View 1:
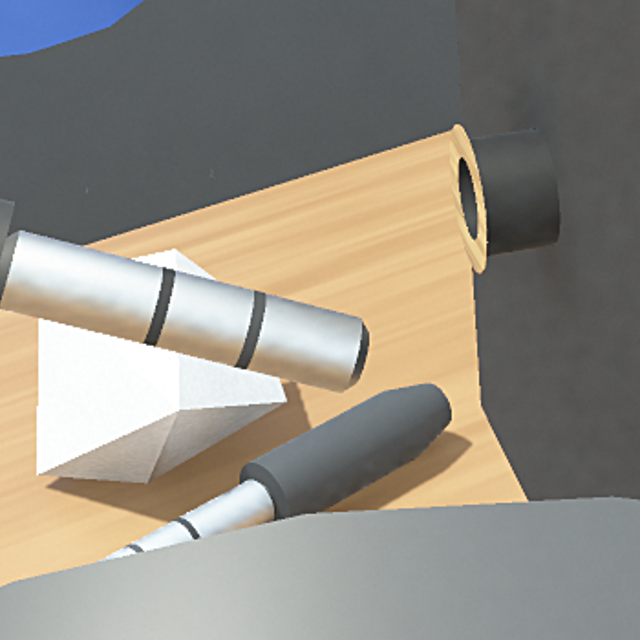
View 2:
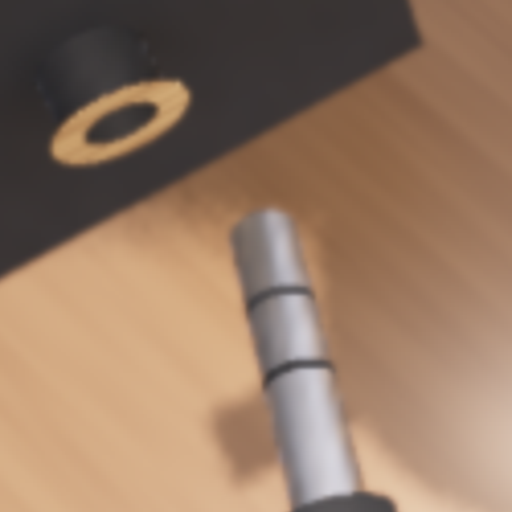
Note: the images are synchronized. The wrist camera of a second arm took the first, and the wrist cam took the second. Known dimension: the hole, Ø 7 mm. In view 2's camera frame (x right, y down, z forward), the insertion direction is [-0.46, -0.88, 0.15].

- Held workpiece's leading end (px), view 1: (361, 358)
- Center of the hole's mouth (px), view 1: (468, 198)
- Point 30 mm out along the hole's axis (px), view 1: (105, 256)
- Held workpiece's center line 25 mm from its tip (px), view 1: (59, 281)
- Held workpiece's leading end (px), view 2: (260, 225)
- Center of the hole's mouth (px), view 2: (121, 123)
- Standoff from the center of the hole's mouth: 10.9 mm
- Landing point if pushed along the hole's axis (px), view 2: (208, 124)
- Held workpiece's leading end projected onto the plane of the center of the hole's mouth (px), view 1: (491, 335)
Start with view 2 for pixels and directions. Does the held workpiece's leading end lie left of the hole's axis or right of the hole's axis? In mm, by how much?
Right, 6.9 mm
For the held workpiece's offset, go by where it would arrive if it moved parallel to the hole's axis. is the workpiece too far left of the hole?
no
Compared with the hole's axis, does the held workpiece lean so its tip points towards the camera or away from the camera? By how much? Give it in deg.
Away, 21 degrees
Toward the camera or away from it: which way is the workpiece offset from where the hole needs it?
Away
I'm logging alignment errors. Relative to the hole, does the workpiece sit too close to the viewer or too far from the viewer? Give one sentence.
It sits too far from the viewer.
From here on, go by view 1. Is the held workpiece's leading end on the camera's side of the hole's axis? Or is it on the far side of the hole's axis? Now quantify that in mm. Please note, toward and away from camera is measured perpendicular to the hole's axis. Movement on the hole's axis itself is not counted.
Camera's side, 0.1 mm
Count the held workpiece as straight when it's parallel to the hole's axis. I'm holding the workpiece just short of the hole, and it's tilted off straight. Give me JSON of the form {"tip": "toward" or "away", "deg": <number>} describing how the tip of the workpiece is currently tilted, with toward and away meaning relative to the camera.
{"tip": "away", "deg": 3}
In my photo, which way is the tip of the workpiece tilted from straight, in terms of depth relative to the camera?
Away from the camera
